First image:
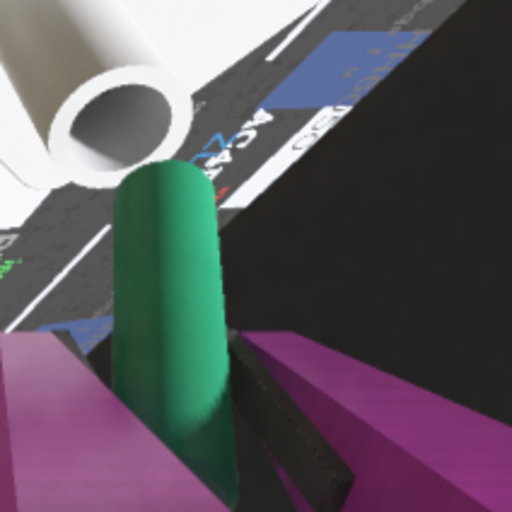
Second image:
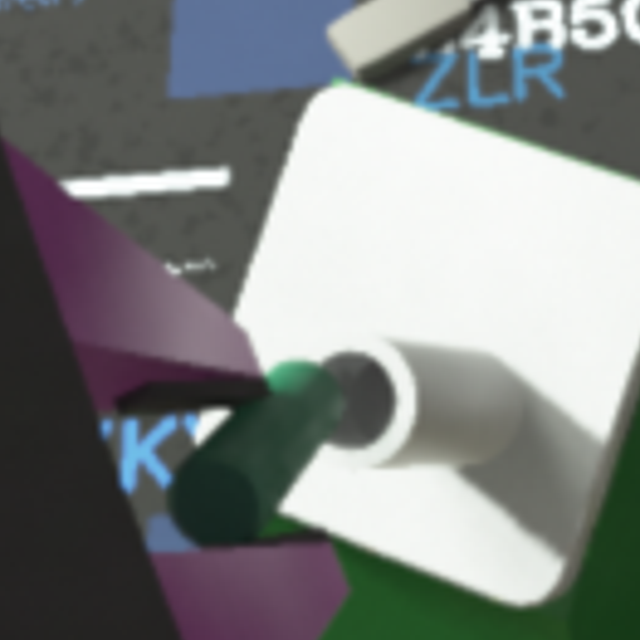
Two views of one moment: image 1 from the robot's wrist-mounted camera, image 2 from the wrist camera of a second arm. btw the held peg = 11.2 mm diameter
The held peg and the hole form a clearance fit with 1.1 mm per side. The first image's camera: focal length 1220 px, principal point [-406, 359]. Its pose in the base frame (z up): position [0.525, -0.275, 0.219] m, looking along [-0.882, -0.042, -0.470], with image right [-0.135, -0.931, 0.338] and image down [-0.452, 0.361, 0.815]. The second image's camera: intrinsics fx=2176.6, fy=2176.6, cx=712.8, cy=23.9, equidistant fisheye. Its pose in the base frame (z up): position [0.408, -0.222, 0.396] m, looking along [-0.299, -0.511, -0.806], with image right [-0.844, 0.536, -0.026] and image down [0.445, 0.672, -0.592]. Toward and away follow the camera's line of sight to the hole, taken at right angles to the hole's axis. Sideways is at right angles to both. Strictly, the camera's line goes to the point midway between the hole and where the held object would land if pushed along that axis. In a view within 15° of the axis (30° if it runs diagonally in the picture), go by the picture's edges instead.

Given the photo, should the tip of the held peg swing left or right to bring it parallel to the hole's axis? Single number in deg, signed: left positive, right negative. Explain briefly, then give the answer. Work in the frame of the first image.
Tip at [163, 192]
30 mm back along its center line: [169, 360]
If it were straight, that would be at [264, 349]
The difference has a component of 86.3 px left
At about 10.33 px/mm, that's 86.3 / 10.33 = 8.4 mm
Its tail end leans asin(8.4 / 30) = 16° that way, so its tip points right
Answer: 16
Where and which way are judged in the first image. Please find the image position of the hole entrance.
[119, 129]
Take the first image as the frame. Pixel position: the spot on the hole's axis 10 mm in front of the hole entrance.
[145, 168]
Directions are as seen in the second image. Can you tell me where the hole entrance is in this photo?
[349, 400]
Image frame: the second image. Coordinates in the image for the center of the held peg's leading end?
[300, 400]
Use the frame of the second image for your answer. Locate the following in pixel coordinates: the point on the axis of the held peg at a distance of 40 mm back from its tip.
[235, 480]
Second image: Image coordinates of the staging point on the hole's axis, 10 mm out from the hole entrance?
[322, 399]
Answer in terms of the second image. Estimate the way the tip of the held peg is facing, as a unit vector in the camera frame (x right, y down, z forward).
[-0.01, -0.05, 1.00]
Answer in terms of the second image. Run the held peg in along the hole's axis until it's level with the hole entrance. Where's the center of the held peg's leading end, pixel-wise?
[347, 402]
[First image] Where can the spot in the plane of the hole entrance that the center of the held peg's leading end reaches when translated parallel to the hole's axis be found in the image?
[120, 126]
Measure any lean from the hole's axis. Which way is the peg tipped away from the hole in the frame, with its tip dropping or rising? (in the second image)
rising
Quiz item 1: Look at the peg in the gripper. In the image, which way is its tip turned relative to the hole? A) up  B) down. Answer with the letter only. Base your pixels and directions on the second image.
A
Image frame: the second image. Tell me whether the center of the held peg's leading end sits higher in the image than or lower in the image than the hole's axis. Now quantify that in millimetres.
lower, 0.3 mm
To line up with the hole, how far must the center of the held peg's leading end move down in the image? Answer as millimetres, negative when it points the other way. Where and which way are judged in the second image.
-0.3
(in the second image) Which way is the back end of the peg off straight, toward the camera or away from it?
Toward the camera, by 12°.
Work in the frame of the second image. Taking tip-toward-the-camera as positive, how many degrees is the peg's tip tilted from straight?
-12 degrees
